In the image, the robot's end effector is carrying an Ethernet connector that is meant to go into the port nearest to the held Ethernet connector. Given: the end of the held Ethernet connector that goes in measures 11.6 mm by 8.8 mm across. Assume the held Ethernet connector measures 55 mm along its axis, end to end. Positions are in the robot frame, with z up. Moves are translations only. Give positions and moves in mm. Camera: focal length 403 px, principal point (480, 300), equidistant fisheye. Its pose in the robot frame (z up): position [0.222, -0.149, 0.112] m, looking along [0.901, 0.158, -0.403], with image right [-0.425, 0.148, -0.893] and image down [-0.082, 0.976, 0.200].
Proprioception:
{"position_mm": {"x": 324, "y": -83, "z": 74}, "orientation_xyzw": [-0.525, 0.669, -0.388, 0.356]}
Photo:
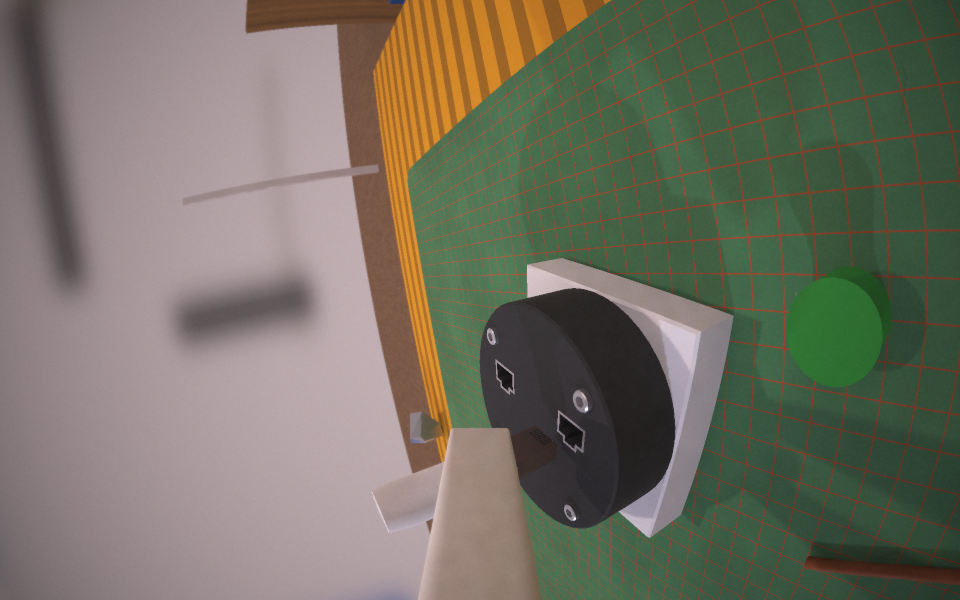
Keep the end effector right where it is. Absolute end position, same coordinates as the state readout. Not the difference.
{"x": 324, "y": -83, "z": 74}
